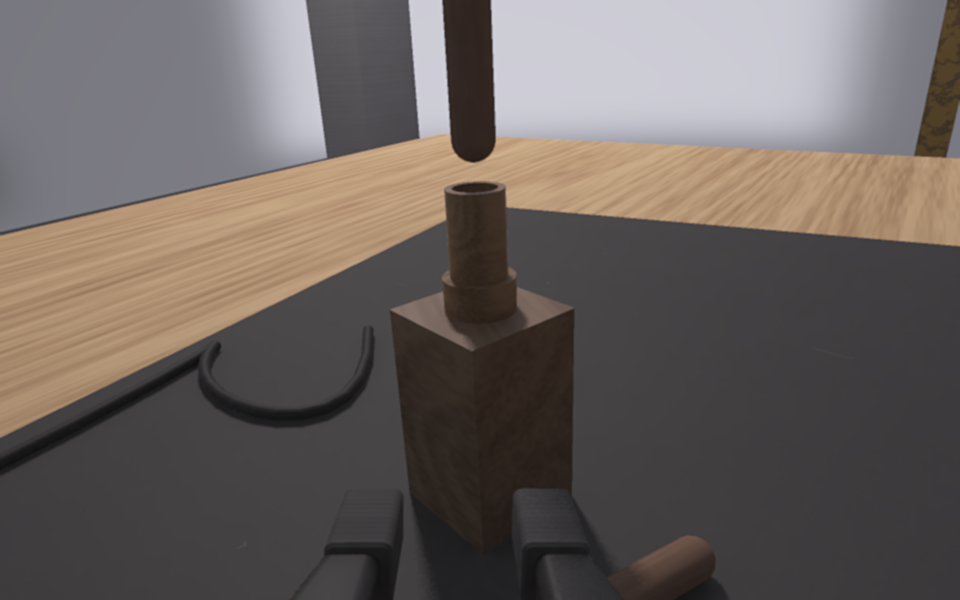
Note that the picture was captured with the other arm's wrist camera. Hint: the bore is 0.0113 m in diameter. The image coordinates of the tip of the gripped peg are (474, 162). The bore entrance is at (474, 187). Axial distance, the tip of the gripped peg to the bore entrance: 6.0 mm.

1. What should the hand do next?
It's lined up and straight, so guide it straight in.
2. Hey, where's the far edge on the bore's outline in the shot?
(474, 182)
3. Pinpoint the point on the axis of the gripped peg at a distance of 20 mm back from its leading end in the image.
(470, 71)
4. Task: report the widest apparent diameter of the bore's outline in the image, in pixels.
47
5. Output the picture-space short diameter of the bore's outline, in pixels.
10
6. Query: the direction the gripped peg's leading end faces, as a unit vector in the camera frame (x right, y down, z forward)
[0.05, 0.92, 0.38]
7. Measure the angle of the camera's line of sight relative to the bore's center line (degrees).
78
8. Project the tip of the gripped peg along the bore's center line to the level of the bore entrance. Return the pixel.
(475, 187)
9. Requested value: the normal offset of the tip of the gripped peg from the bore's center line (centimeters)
0.0
